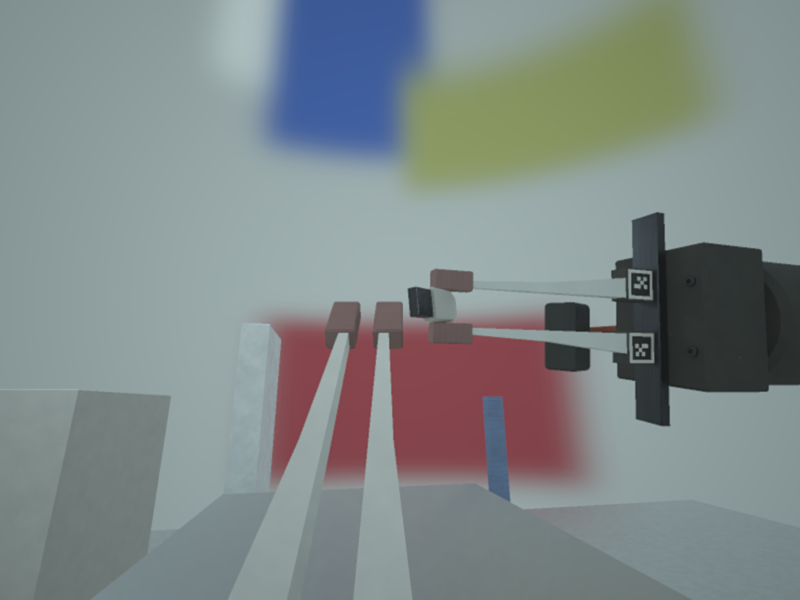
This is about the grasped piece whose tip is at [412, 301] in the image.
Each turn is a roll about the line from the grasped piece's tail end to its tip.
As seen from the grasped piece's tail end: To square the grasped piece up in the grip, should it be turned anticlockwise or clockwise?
anticlockwise

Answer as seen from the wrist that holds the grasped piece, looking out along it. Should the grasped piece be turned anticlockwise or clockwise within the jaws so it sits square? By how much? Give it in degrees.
8.1° anticlockwise

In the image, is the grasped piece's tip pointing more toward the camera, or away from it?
toward
